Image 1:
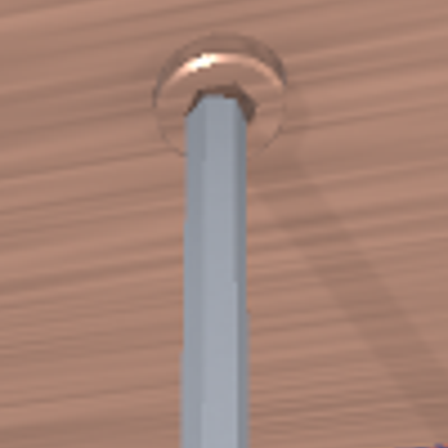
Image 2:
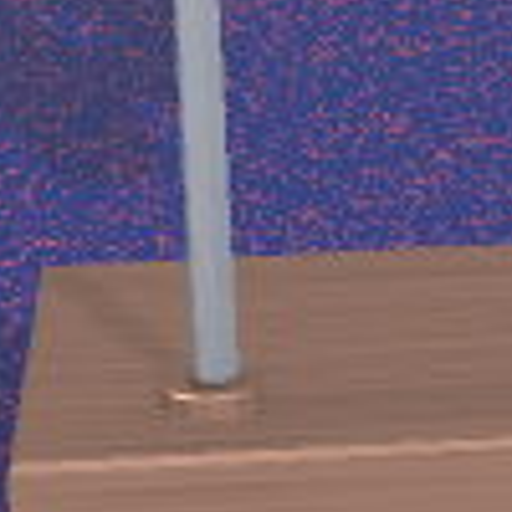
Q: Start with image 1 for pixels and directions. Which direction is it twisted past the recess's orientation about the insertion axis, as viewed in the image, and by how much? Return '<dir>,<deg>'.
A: clockwise,17

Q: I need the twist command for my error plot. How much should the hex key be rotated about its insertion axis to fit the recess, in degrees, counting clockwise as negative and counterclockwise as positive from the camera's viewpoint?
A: 17°
